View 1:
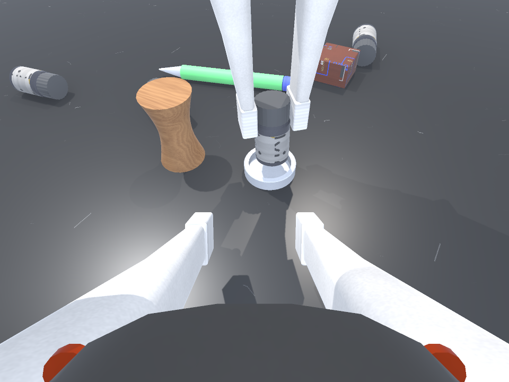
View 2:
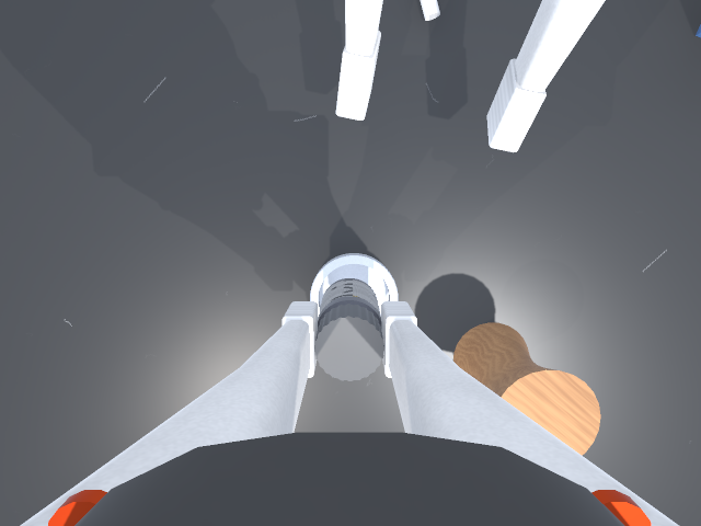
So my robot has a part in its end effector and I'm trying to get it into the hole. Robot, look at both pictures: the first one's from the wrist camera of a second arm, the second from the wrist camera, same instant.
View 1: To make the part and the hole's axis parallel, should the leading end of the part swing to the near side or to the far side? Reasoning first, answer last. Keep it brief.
Leading end at (272,157)
30 mm back along its center line: (272,120)
If it were straight, that would be at (272,123)
The difference has a component of 2.7 px to the far side
At about 1.05 px/mm, that's 2.7 / 1.05 = 2.6 mm
Its rear end leans asin(2.6 / 30) = 5° that way, so its leading end points to the near side
Answer: far side
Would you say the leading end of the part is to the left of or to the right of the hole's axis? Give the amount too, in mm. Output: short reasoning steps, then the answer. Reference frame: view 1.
Leading end at (272,157), hole at (269,162)
Gap along the axis ≈ 3.3 mm
Pushed straight in, it lands at (272,160)
Its miss has a component of 2.1 px right
Scale that way ≈ 1.43 px/mm
Offset = 2.1 / 1.43 = 1.5 mm
Answer: right, 1.5 mm
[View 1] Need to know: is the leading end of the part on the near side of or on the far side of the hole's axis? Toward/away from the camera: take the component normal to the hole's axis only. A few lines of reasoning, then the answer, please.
View 1: leading end at (272,157), hole at (269,162)
View 2: leading end at (349,303), hole at (354,299)
Let g be the gap along the axis, d the offset away from view 1's camera, and s the offset to the right in view 1
s ≈ 1.5 mm
In view 1 it looks 3.3 mm out along the axis: 0.69 g + 0.73 d = 3.3
In view 2 it looks 1.7 mm out along the axis: 0.22 g + 0.93 d - 0.28 s = 1.7
Solving: g = 3.2 mm, d = 1.5 mm
Answer: far side
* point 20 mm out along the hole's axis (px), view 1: (270,140)
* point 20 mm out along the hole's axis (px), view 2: (354,311)
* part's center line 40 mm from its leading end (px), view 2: (349,343)
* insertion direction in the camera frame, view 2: [0.00, -0.16, 0.99]
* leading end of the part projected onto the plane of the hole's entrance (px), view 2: (349,301)
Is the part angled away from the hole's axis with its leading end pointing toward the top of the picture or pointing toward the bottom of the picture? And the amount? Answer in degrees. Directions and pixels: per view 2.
up, 5°
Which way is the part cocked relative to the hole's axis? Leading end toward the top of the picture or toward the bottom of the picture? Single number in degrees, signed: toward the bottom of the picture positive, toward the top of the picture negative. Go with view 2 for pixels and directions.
-5
